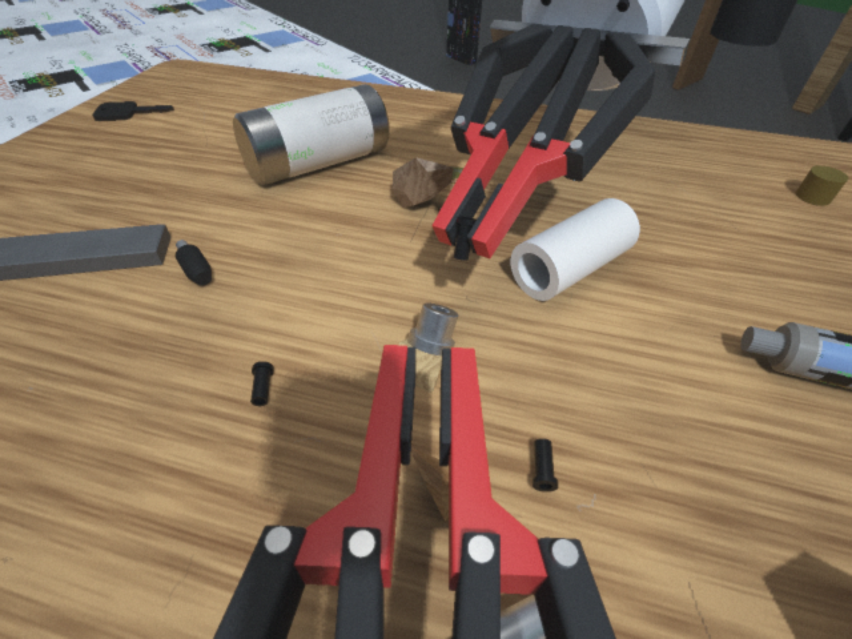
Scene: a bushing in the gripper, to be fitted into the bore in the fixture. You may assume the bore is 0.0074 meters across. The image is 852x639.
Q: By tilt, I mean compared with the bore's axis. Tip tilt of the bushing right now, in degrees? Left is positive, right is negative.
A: -7°
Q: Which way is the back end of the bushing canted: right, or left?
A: It's canted left.
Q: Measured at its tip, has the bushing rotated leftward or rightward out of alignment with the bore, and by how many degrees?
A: Rightward, 7°
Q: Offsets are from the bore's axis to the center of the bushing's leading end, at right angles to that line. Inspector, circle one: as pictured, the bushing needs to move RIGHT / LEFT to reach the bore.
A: Left
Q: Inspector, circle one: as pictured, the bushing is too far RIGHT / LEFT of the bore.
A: Right
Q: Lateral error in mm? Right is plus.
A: 1.7 mm
